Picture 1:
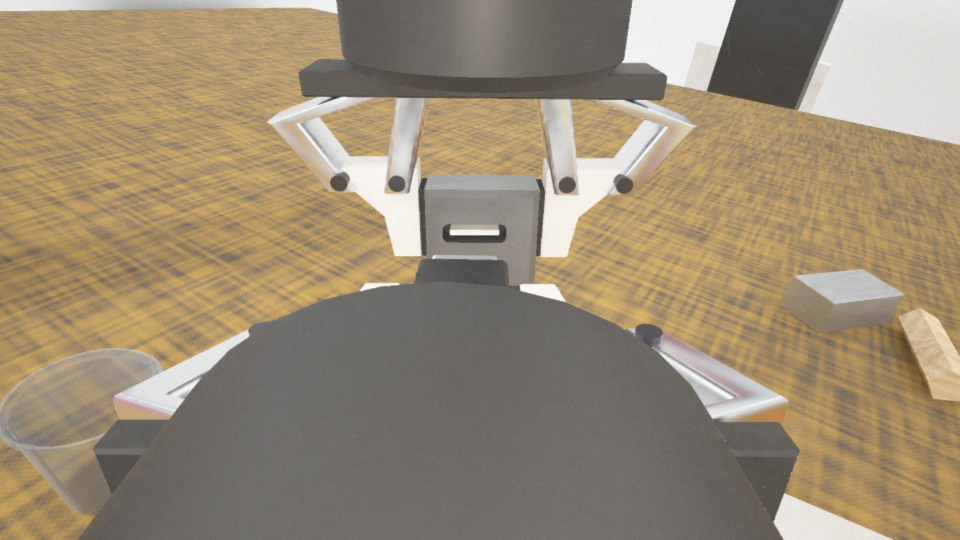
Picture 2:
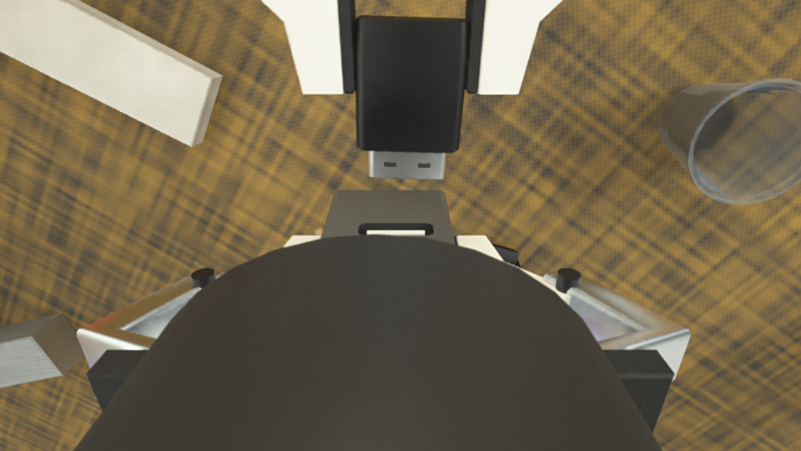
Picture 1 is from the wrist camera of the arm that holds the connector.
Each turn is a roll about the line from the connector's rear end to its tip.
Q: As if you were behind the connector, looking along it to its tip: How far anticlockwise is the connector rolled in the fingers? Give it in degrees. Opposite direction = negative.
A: 0
